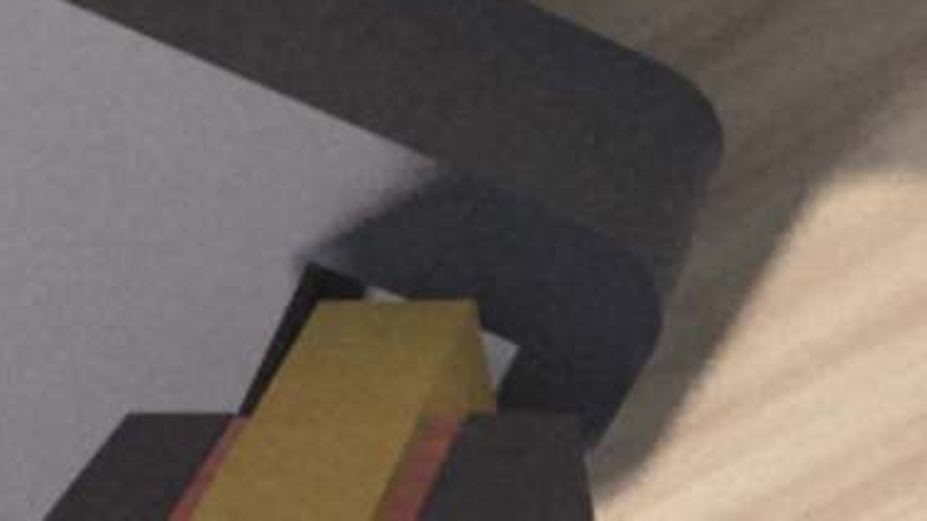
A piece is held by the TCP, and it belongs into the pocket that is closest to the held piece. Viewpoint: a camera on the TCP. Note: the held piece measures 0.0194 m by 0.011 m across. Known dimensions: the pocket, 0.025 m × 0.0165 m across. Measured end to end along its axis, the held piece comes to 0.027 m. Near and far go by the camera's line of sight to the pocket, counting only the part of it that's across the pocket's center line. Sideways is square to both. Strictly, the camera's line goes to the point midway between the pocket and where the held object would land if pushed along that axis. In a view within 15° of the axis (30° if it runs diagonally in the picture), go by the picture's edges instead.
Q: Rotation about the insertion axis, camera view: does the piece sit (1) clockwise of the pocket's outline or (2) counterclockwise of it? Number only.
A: 2
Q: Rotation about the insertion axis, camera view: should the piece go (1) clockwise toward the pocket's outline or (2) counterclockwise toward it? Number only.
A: 1
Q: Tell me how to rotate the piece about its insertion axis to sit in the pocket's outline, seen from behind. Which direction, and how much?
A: Clockwise, 30 degrees
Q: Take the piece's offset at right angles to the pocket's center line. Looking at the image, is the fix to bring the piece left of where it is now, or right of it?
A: The fix is to bring it left.
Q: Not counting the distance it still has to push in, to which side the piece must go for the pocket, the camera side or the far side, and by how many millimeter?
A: To the far side, 4.9 mm.
